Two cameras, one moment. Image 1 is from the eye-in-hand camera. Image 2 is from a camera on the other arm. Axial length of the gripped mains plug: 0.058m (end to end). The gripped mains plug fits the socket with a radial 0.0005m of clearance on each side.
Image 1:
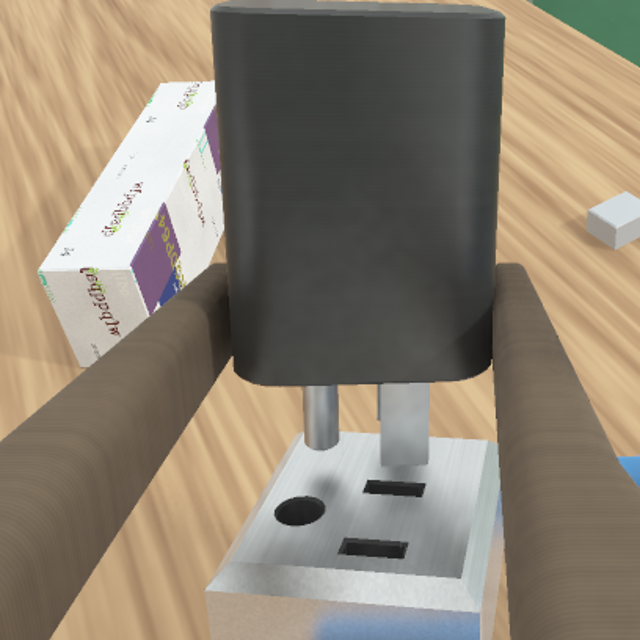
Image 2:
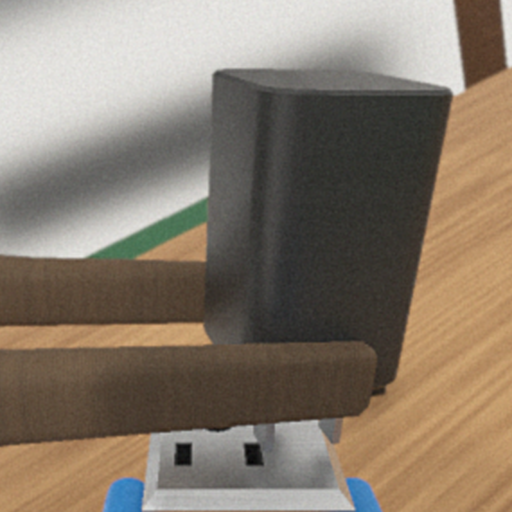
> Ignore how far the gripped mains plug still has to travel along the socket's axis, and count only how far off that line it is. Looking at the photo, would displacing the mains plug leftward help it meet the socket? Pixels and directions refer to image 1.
Yes

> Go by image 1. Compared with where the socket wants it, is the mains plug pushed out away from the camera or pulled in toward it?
Pushed out

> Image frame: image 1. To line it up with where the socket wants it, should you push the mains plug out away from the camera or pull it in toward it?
Pull in

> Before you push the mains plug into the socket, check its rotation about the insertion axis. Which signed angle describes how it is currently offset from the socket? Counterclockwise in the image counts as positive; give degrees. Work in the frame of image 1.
+14.3°

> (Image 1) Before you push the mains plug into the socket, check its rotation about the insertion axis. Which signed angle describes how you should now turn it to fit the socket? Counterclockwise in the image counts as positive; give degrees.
-14.3°

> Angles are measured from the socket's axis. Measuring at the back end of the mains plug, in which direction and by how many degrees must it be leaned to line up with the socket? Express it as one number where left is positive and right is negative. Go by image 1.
+2.0°

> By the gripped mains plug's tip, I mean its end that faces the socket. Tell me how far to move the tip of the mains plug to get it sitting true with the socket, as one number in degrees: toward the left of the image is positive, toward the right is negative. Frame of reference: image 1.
-2.0°
